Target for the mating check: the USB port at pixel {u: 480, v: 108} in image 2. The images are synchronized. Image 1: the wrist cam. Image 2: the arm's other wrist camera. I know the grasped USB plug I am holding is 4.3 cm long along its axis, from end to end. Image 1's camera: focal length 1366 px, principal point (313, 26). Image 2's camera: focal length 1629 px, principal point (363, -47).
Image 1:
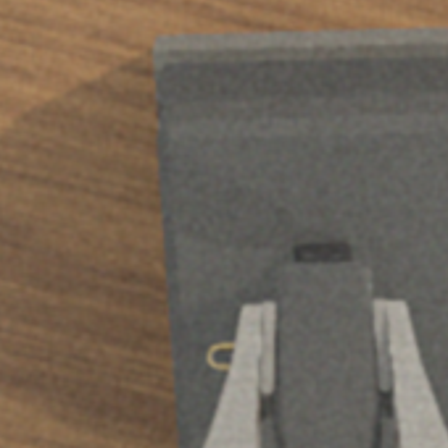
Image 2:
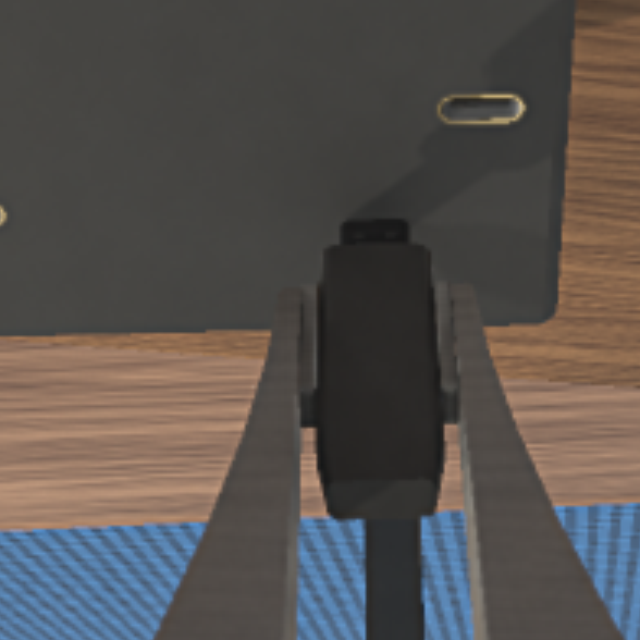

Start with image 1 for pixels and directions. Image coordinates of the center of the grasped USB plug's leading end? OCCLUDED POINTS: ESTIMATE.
(322, 249)

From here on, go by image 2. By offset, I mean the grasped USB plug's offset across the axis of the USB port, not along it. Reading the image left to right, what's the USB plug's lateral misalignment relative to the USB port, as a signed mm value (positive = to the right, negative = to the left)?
-13 mm

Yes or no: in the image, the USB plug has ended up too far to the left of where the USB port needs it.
Yes

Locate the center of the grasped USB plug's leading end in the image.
(374, 226)

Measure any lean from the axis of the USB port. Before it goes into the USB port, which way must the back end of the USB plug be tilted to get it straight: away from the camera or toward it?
The back end must be tilted 7° away from the camera.

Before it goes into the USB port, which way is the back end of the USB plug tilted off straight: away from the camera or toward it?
The back end is tilted 7° toward the camera.

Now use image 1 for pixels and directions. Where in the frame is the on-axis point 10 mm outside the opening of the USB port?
(238, 396)

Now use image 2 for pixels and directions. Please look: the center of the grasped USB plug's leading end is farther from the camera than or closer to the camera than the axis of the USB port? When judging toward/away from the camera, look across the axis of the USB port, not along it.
Farther

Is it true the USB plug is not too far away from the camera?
No

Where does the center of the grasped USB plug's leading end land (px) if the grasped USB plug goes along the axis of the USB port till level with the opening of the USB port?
(374, 225)

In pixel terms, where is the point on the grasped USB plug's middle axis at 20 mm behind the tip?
(377, 339)

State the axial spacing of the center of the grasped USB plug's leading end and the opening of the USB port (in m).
0.000

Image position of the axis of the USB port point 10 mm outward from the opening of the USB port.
(486, 168)

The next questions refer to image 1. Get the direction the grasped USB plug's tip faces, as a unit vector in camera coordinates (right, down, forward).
[-0.01, -0.46, 0.89]

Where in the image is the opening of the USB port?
(241, 355)

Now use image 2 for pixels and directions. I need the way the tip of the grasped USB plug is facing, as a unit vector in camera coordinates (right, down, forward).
[-0.01, -0.46, 0.89]

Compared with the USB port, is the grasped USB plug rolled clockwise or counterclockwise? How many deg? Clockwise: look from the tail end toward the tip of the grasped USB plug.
0°

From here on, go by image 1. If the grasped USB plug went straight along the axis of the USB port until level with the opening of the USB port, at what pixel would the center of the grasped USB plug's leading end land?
(322, 248)

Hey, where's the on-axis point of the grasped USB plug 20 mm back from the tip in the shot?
(325, 342)

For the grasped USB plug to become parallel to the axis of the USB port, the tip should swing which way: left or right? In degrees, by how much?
0°
